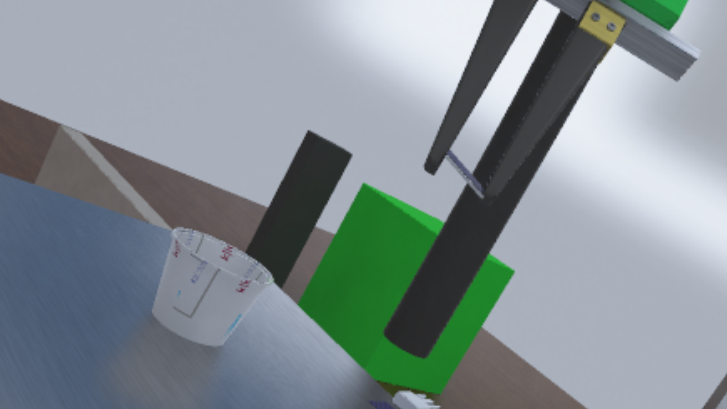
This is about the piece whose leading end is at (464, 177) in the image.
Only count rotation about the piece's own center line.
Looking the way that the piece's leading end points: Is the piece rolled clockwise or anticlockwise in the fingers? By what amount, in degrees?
Anticlockwise, 18°
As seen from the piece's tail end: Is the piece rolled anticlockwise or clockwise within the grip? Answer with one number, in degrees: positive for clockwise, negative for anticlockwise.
-18
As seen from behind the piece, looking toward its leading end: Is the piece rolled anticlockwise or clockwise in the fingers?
Anticlockwise
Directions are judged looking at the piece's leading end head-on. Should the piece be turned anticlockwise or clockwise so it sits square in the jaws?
Anticlockwise
